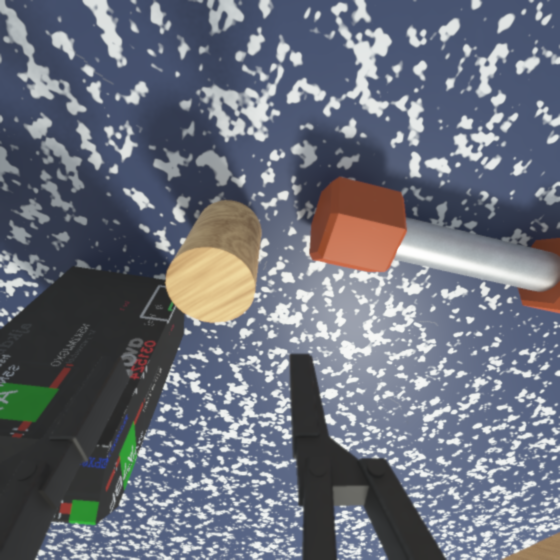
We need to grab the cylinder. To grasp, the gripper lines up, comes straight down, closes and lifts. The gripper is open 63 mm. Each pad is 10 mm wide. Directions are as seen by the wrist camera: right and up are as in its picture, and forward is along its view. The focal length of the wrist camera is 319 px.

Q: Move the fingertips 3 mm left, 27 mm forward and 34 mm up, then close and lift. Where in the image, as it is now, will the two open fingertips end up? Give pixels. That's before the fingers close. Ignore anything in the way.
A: [147, 280] and [281, 278]

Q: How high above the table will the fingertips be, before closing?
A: 57 mm

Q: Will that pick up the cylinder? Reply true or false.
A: true

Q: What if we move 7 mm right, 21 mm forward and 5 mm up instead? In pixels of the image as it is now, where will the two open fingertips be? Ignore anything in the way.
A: [164, 342] and [303, 340]

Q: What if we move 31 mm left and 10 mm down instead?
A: [45, 393] and [208, 391]

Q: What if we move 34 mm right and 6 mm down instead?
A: [213, 383] and [376, 381]

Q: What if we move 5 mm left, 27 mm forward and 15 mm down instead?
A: [143, 383] and [277, 381]
